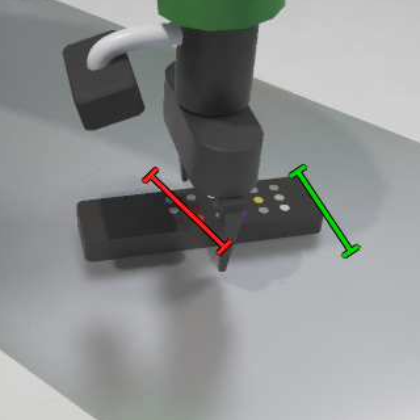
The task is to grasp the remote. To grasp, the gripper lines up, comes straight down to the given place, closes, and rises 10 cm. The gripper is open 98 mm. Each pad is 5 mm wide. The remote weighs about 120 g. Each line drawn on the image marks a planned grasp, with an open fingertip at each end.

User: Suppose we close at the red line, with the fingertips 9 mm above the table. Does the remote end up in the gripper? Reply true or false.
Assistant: true
